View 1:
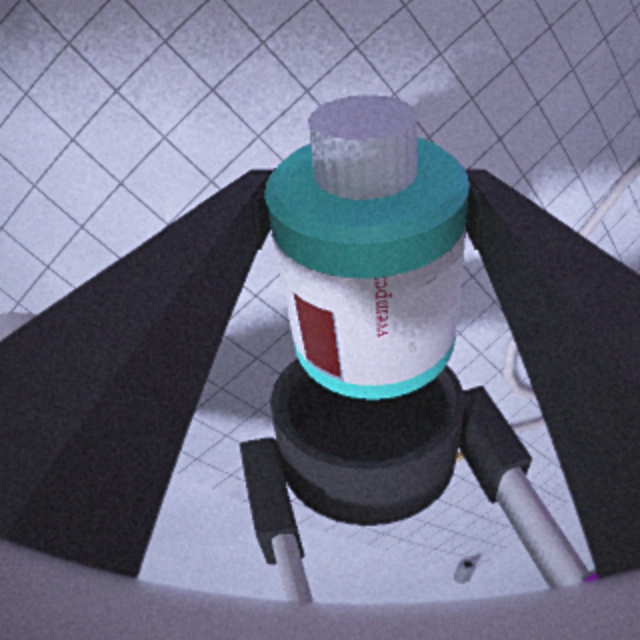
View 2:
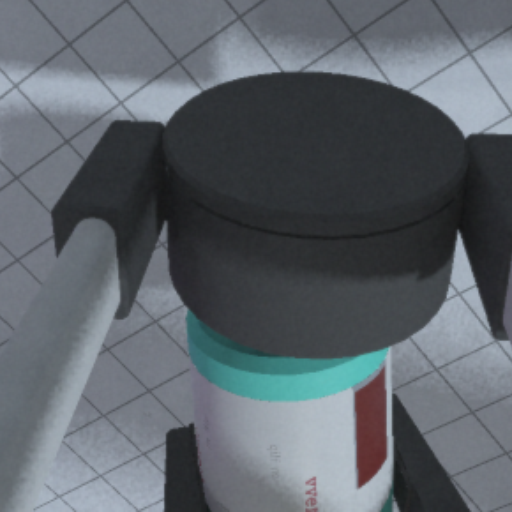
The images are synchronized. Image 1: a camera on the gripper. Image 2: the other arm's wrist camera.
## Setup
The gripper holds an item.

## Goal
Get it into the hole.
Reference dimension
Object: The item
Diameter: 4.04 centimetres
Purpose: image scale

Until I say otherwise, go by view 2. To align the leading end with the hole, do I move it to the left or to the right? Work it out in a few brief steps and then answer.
Leading end at x=286, y=300, hole at x=308, y=254
Gap along the axis ≈ 15.0 mm
Pushed straight in, it lands at x=289, y=238
Its miss has a component of 19.7 px to the left
Scale that way ≈ 5.36 px/mm
Offset = 19.7 / 5.36 = 3.7 mm
Answer: Right

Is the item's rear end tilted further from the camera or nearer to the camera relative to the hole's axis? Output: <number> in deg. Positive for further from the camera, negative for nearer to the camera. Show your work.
Leading end at x=286, y=300
50 mm back along its center line: x=298, y=507
If it were straight, that would be at x=279, y=473
The difference has a component of 35.7 px nearer to the camera
At about 4.21 px/mm, that's 35.7 / 4.21 = 8.5 mm
Its rear end leans asin(8.5 / 50) = 10° that way, so its leading end points further from the camera
Answer: -10

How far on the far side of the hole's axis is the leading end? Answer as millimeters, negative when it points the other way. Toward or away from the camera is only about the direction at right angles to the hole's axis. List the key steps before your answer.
View 2: leading end at x=286, y=300, hole at x=308, y=254
View 1: leading end at x=375, y=338, hole at x=367, y=394
Let g be the gap along the axis, d the offset away from view 2's camera, and s the offset to the right in view 2
s ≈ -3.7 mm
In view 2 it looks 9.2 mm out along the axis: 0.79 g - 0.61 d - 0.01 s = 9.2
In view 1 it looks 14.4 mm out along the axis: 0.71 g + 0.67 d - 0.19 s = 14.4
Solving: g = 15.1 mm, d = 4.5 mm
Answer: 4.5
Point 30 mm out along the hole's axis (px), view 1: x=365, y=301
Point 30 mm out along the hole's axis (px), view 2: x=301, y=375
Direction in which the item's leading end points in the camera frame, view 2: [-0.06, -0.97, -0.24]
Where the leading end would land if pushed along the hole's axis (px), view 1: x=375, y=381

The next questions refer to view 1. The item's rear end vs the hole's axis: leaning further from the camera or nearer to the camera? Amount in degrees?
Nearer, 11 deg

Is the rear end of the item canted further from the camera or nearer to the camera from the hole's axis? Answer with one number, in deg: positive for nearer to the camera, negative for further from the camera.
11
